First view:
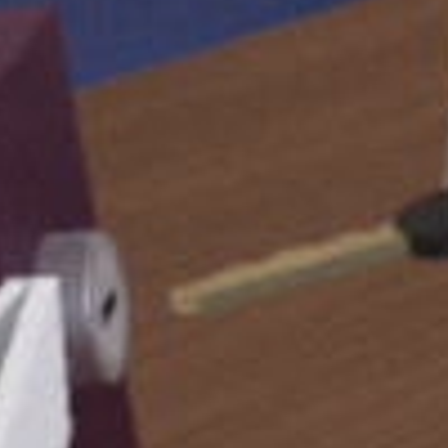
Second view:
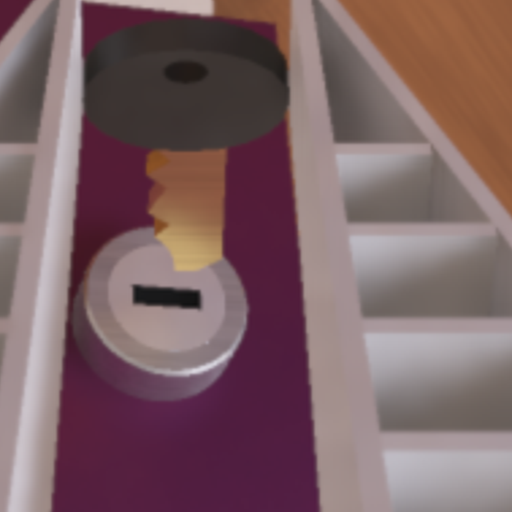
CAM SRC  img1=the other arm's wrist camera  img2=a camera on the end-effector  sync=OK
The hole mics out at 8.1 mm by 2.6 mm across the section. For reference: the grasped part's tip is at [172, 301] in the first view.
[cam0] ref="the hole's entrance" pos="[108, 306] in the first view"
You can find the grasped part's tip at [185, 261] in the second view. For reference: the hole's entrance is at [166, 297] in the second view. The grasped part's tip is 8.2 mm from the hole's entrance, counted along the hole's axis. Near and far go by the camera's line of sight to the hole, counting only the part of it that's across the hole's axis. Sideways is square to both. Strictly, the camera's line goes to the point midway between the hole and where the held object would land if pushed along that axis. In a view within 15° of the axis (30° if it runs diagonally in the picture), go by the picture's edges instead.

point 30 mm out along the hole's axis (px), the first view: [346, 287]
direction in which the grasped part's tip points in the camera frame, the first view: [-0.96, 0.28, -0.05]
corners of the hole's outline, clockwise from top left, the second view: [131, 284], [200, 290], [202, 310], [132, 304]
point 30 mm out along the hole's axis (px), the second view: [238, 151]
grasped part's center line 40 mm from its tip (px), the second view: [185, 79]
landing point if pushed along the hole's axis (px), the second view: [168, 297]
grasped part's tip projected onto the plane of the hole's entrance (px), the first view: [108, 307]

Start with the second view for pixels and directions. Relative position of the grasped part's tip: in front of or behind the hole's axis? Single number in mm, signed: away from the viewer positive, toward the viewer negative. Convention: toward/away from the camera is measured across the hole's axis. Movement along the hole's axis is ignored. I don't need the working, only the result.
0

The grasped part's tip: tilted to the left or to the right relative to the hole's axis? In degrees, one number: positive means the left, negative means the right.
-10

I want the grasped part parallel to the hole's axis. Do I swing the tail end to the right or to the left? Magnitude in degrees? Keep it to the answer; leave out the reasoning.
right, 10°

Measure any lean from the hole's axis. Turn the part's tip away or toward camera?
toward

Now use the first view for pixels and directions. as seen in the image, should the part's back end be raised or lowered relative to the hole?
it should be lowered.

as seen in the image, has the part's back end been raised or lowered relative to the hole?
it's been raised.
